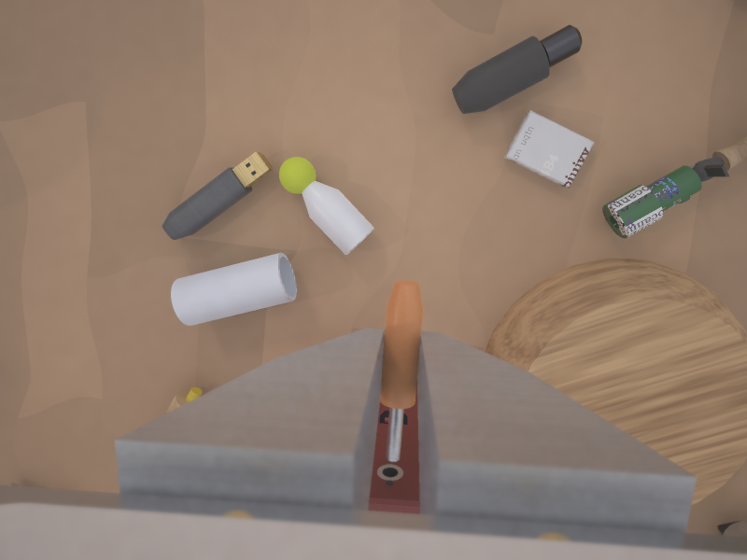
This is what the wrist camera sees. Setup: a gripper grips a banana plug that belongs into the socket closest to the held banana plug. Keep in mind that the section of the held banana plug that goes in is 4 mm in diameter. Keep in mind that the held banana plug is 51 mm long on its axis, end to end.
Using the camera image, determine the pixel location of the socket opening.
(390, 472)

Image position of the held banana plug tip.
(392, 459)

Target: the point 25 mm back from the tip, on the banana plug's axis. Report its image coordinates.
(399, 376)

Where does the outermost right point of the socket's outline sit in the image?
(398, 472)

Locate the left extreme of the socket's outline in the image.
(382, 471)

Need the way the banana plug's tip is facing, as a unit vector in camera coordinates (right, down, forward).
[-0.07, 0.98, 0.19]

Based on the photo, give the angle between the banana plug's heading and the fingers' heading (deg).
91

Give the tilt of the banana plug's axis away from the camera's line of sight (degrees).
58

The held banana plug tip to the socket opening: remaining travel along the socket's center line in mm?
6.5 mm

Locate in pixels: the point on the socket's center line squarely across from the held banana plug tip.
(391, 452)

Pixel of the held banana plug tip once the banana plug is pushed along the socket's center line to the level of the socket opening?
(391, 479)

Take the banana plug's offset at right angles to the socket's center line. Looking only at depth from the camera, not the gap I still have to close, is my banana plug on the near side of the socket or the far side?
It's on the near side.

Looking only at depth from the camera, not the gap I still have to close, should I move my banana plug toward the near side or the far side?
Toward the far side.

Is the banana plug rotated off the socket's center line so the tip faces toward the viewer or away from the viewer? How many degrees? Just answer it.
1 degree toward

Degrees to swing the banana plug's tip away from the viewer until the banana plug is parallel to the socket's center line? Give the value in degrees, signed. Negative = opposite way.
1
